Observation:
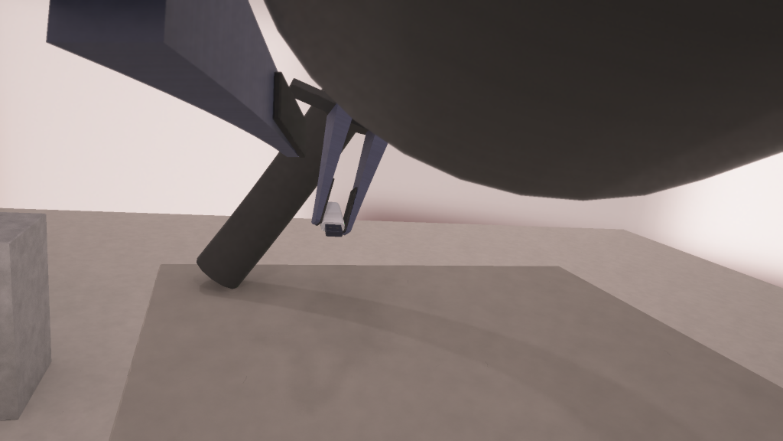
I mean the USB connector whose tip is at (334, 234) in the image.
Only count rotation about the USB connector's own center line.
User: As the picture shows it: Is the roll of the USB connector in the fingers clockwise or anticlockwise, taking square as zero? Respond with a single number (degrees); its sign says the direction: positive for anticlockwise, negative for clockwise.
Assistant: 17

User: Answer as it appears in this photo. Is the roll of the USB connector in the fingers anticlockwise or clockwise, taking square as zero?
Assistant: anticlockwise

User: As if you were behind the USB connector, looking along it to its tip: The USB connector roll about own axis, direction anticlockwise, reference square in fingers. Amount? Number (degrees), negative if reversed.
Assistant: -17

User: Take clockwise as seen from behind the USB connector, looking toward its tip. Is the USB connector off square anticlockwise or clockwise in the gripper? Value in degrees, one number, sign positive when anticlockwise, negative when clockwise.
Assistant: -17
